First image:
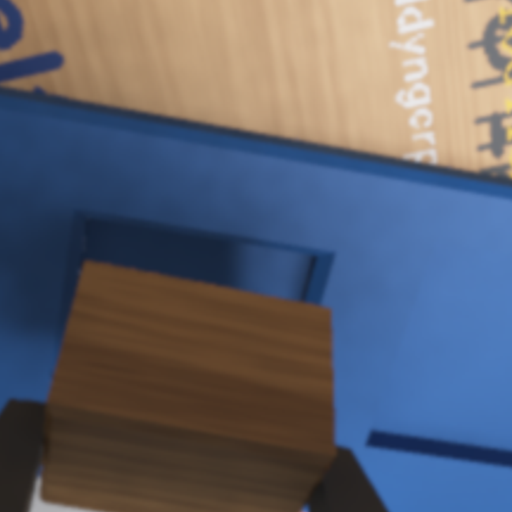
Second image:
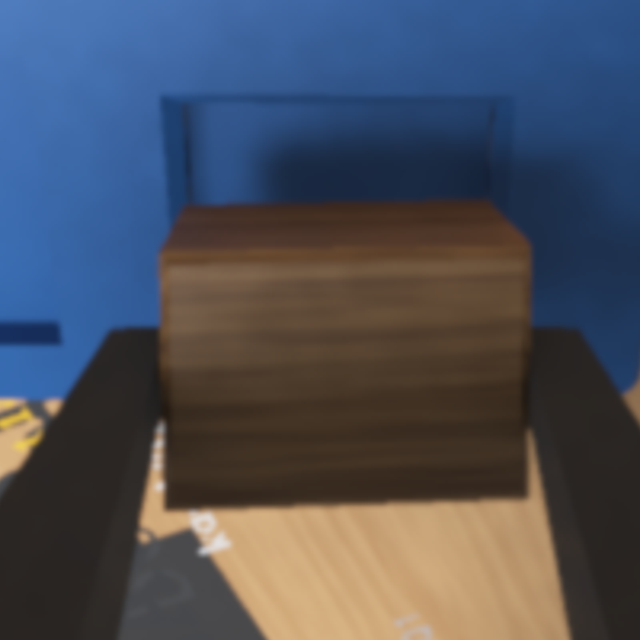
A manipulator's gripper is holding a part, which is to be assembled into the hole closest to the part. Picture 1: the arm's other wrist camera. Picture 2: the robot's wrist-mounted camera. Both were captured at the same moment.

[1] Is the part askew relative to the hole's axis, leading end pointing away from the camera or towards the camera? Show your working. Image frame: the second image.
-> If it were straight, the part would be seen about 37° from end-on
It's seen about 16° from end-on
Its tail end leans 37 - 16 = 21° towards the camera, so its leading end points away from the camera
Answer: away
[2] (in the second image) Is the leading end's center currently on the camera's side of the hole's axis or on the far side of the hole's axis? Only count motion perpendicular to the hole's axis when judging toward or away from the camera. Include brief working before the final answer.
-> The second image: leading end at (337, 305), hole at (338, 211)
The first image: leading end at (194, 332), hole at (188, 317)
Let g be the gap along the axis, d the offset away from the second image's camera, and s the offset to the right in the second image
s ≈ 0.1 mm
In the second image it looks 10.0 mm out along the axis: 0.53 g + 0.85 d = 10.0
In the first image it looks 2.1 mm out along the axis: 0.51 g - 0.84 d - 0.18 s = 2.1
Solving: g = 11.6 mm, d = 4.5 mm
Answer: far side
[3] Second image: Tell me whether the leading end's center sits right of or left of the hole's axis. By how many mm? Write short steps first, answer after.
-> Leading end at (337, 305), hole at (338, 211)
Gap along the axis ≈ 11.5 mm
Pushed straight in, it lands at (338, 244)
Its miss has a component of 0.9 px right
Scale that way ≈ 8.66 px/mm
Offset = 0.9 / 8.66 = 0.1 mm
Answer: 0.1 mm right
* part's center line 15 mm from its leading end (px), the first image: (182, 428)
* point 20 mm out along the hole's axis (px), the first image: (189, 396)
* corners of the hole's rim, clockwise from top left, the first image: (86, 222), (319, 261), (279, 401), (64, 369)
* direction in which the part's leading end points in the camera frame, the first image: [0.10, -0.70, 0.71]
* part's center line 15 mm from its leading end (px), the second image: (344, 352)
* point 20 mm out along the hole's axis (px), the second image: (336, 321)
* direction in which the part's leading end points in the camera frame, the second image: [-0.06, -0.06, 1.00]
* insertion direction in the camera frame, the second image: [-0.01, -0.41, 0.91]
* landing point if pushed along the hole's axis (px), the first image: (193, 291)
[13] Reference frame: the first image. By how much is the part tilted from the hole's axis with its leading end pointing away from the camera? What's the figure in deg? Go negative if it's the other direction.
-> -20
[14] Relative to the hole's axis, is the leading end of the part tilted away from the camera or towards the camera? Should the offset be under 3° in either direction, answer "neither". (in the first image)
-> towards
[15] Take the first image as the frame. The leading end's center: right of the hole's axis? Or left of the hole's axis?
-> right
